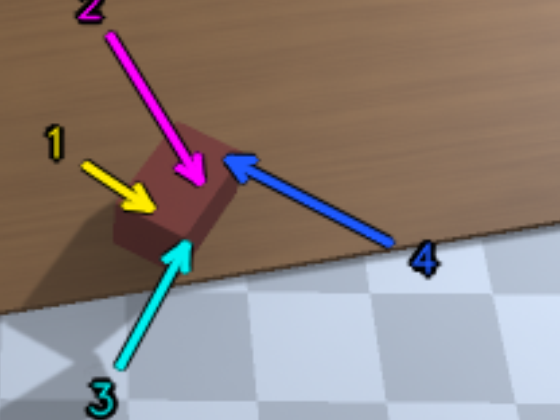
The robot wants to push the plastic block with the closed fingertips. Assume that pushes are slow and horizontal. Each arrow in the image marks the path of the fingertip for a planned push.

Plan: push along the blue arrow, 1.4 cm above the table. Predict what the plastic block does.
It slides, and turns counterclockwise by about 25° (seen from above).
